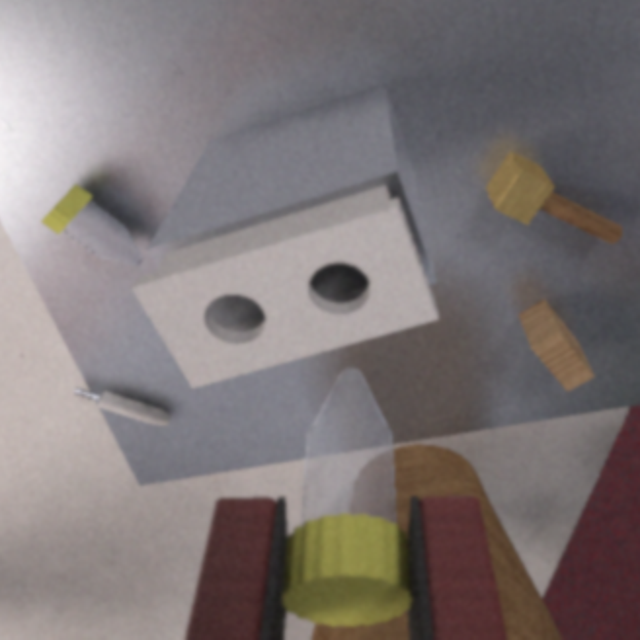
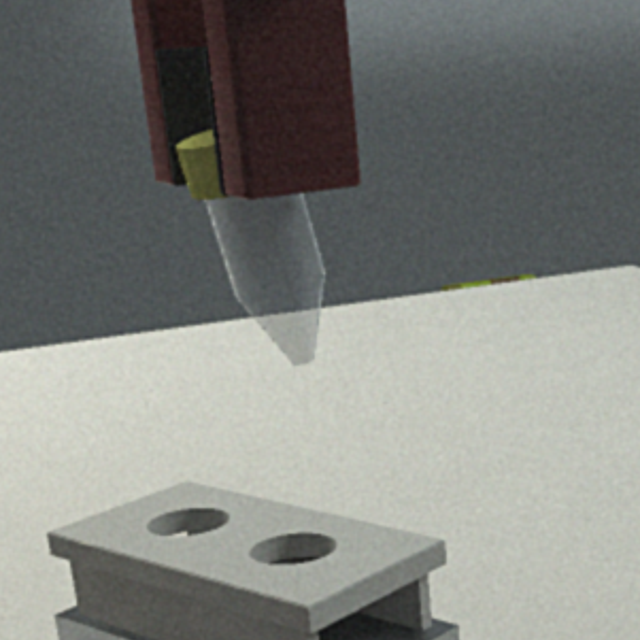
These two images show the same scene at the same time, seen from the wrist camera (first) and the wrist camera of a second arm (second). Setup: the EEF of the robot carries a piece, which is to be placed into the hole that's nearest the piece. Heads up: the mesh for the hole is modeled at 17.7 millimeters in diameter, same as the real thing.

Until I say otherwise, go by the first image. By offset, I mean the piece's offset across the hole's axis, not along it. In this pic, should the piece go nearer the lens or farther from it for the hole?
Farther

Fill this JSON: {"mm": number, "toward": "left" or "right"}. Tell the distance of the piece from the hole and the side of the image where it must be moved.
{"mm": 3, "toward": "left"}

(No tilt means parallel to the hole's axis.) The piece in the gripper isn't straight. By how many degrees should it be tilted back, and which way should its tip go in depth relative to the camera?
11°, tip away from the camera

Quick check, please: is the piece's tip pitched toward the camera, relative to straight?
Yes

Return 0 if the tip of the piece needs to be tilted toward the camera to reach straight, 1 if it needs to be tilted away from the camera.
1
